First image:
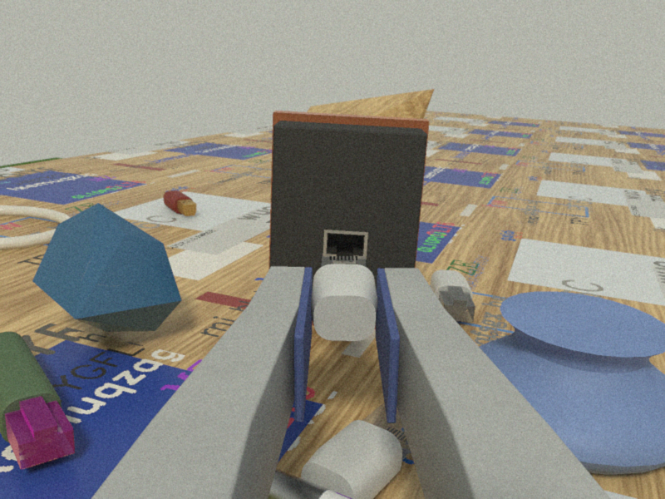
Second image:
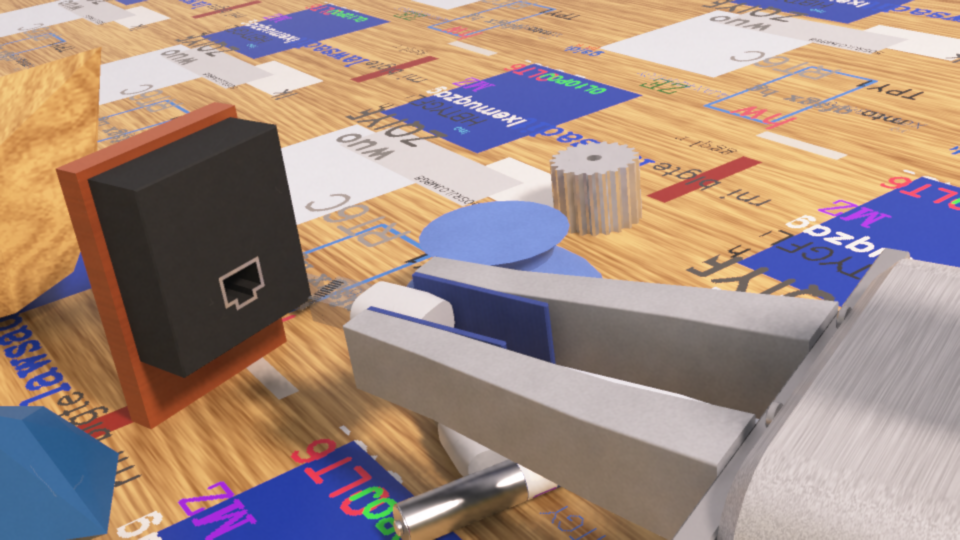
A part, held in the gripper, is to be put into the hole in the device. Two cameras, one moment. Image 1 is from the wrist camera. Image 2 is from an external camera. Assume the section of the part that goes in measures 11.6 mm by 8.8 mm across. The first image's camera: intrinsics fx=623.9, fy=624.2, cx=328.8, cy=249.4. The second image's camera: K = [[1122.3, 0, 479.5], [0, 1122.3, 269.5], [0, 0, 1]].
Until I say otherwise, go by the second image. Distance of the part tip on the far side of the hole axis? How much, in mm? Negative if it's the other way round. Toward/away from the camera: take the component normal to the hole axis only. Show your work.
The second image: tip at (325, 298), hole at (242, 282)
The first image: tip at (343, 267), hole at (345, 244)
Let g be the gap along the axis, d the offset away from the second image's camera, and s the offset downward in the second image
s ≈ -2.0 mm
In the second image it looks 20.7 mm out along the axis: 0.69 g + 0.73 d = 20.7
In the first image it looks -0.3 mm across the axis (right is positive): 0.78 d - 0.63 s = -0.3
Solving: g = 32.1 mm, d = -2.0 mm
=> -2.0

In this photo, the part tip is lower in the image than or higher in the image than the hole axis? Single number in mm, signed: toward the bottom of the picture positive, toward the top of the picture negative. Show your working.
Tip at (325, 298), hole at (242, 282)
Gap along the axis ≈ 32.2 mm
Pushed straight in, it lands at (238, 273)
Its miss has a component of 7.4 px toward the top of the picture
Scale that way ≈ 3.75 px/mm
Offset = 7.4 / 3.75 = 2.0 mm
=> -2.0
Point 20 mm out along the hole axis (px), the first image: (344, 263)
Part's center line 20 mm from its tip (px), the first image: (344, 293)
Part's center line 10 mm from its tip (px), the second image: (355, 306)
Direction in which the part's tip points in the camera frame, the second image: [-0.81, -0.18, 0.56]
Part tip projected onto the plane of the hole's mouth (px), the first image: (344, 236)
